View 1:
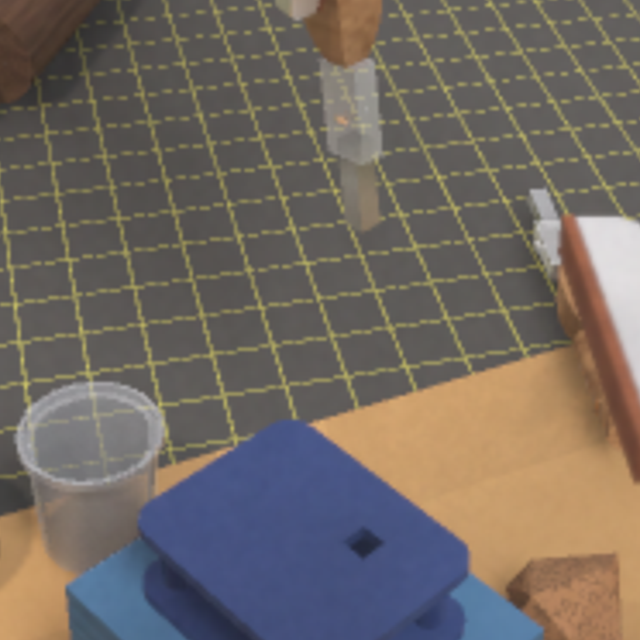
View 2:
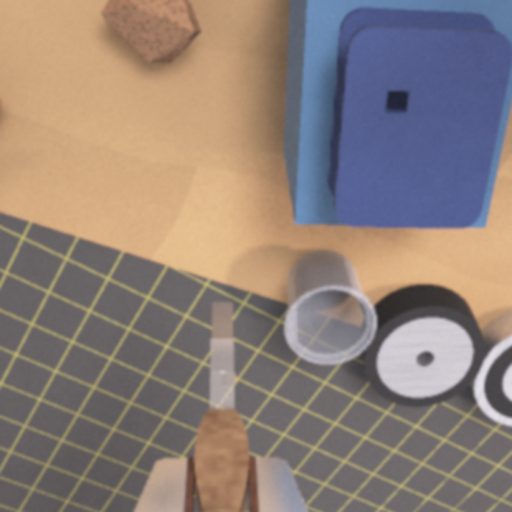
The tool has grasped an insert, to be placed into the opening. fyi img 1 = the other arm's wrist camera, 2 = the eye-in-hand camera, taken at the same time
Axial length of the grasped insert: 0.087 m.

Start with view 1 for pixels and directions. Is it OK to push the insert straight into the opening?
Not yet. Swing the insert's rear end 6° right and 7° towards the camera, pivoting on its tip. Move the insert 1.6 mm right and 54.2 mm towards the camera. Then guide it straight in.
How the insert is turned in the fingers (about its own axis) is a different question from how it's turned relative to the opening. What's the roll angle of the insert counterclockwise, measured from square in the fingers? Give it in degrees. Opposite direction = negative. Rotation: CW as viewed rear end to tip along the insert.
0
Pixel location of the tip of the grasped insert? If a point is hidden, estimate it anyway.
(363, 224)
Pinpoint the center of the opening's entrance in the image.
(363, 542)
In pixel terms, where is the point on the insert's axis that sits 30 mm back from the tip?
(347, 67)
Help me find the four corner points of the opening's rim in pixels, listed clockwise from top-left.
(341, 541), (363, 526), (384, 543), (363, 559)
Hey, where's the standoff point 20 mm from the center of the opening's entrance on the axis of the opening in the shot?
(366, 447)
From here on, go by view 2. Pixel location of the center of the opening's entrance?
(397, 102)
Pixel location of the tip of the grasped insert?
(222, 309)
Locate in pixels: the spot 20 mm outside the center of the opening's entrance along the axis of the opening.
(414, 136)
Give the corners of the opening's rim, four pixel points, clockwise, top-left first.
(387, 90), (409, 91), (406, 113), (385, 112)
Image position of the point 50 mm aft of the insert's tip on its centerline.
(221, 494)
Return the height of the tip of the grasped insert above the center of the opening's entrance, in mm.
20.2 mm
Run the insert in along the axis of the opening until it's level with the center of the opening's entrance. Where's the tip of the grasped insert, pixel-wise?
(222, 264)
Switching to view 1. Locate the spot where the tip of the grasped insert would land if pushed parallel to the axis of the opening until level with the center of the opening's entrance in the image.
(360, 313)
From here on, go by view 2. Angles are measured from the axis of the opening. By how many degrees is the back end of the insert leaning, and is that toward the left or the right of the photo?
3°, toward the left.
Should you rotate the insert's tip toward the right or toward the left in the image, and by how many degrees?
Toward the left, 3°
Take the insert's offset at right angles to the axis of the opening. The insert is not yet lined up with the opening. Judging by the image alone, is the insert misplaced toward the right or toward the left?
Toward the left
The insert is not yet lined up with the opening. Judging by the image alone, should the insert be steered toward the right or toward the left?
Toward the right
